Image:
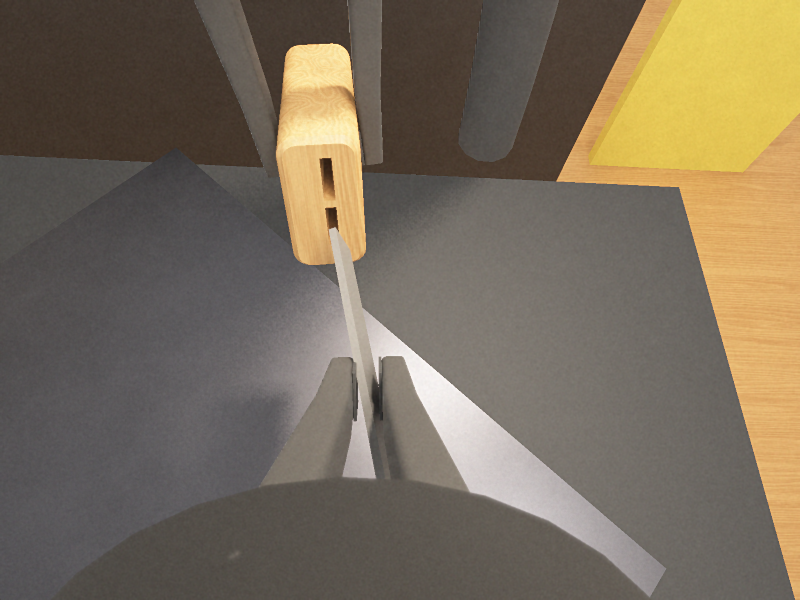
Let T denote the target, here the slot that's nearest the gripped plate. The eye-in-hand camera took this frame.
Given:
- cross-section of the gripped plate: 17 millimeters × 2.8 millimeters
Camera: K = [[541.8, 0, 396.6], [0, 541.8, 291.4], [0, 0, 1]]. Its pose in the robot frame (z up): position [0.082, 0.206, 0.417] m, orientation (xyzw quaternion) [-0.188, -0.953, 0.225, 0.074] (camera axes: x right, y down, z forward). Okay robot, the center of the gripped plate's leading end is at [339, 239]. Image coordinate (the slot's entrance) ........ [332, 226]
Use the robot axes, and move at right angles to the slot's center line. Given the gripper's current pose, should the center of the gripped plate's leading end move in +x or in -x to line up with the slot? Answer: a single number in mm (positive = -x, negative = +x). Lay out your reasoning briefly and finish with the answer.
Move right ≈ -2.5 mm, along [-0.95, 0.31, -0.02]
Move away from the camera ≈ -0.8 mm, along [0.11, 0.29, -0.95]
x: -2.5 × -0.95 + -0.8 × 0.11 = 2.3 mm
=> -2.3
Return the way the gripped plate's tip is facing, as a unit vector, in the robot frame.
[-0.19, -0.98, -0.06]
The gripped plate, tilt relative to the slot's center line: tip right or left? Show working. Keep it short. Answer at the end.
Tip at [339, 239]
50 mm back along its center line: [362, 354]
If it were straight, that would be at [344, 336]
The difference has a component of 17.8 px right
At about 2.96 px/mm, that's 17.8 / 2.96 = 6.0 mm
Its rear end leans asin(6.0 / 50) = 7° that way, so its tip points left
=> Left
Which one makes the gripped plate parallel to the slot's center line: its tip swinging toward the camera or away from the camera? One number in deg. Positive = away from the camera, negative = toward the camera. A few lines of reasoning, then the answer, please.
Tip at [339, 239]
50 mm back along its center line: [362, 354]
If it were straight, that would be at [344, 336]
The difference has a component of 23.1 px away from the camera
At about 1.89 px/mm, that's 23.1 / 1.89 = 12.2 mm
Its rear end leans asin(12.2 / 50) = 14° that way, so its tip points toward the camera
=> 14
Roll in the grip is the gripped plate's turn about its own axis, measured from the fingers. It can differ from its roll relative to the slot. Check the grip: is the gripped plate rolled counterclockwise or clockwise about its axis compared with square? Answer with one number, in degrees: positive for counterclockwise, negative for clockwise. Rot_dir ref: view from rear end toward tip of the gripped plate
16
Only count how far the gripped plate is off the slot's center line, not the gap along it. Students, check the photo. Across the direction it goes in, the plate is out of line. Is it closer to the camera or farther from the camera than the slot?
Farther
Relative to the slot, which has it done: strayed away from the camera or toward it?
away
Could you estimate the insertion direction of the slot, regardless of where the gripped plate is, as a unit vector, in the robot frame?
[-0.29, -0.91, -0.31]
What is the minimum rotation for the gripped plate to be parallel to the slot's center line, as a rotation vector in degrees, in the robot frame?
[14, -2, -6]
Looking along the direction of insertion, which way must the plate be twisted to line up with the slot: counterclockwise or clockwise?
clockwise
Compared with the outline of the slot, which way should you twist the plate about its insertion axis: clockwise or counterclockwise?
Twist it clockwise.
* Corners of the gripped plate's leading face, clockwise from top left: [328, 229], [335, 226], [350, 249], [343, 251]
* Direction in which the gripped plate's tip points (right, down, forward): [-0.21, -0.84, 0.49]
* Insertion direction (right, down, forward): [-0.11, -0.70, 0.70]
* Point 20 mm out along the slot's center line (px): [334, 259]
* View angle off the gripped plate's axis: 54 degrees
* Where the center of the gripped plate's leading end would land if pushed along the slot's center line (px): [339, 227]
